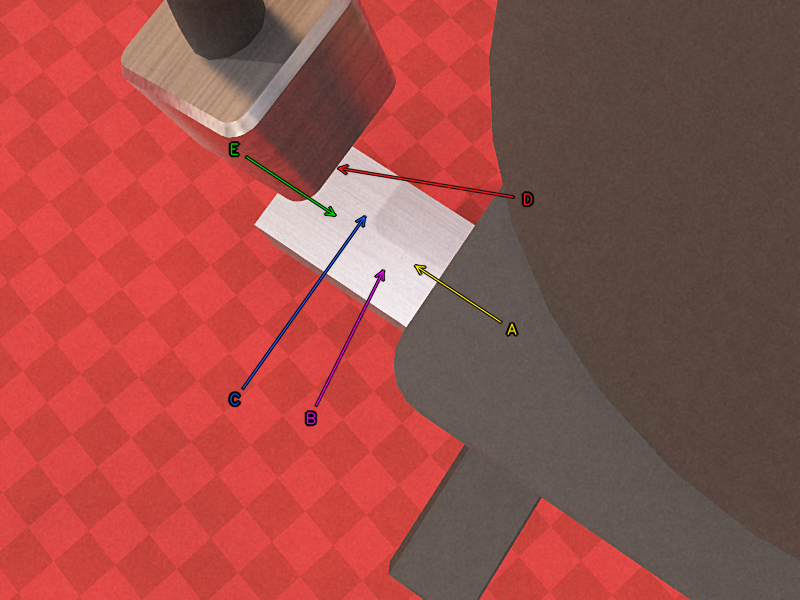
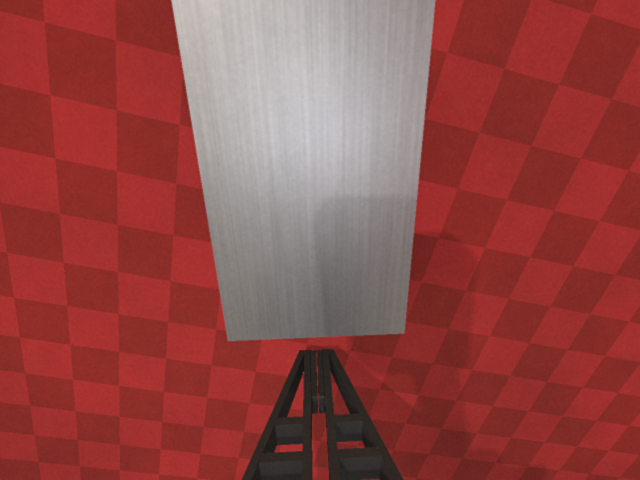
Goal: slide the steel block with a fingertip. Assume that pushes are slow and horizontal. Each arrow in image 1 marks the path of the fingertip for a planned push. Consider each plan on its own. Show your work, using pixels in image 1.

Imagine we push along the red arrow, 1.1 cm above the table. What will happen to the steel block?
Center of mass: [371, 238]
Path: [513, 196] to [338, 168]
Looking along the push, its line passes 2.3 cm right of the center of mass.
Pushing on the right turns it counterclockwise.
Answer: It slides, and turns counterclockwise by about 15° (seen from above).

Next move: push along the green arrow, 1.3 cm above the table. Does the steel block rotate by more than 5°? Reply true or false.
Center of mass: [371, 238]
Path: [246, 157] to [334, 215]
The line of the push goes through the center of mass.
That leaves almost no lever to turn it.
Answer: false

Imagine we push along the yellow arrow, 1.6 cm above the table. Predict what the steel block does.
Center of mass: [371, 238]
Path: [500, 322] to [415, 266]
The line of the push goes through the center of mass.
That leaves almost no lever to turn it.
Answer: It slides along with almost no turn.
